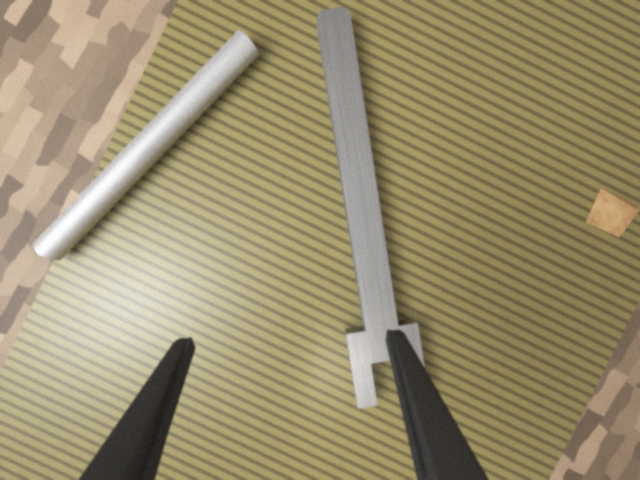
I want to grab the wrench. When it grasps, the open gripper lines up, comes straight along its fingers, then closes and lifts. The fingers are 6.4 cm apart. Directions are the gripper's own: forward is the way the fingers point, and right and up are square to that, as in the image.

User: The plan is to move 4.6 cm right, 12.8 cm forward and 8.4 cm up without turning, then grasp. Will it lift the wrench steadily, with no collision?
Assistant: No
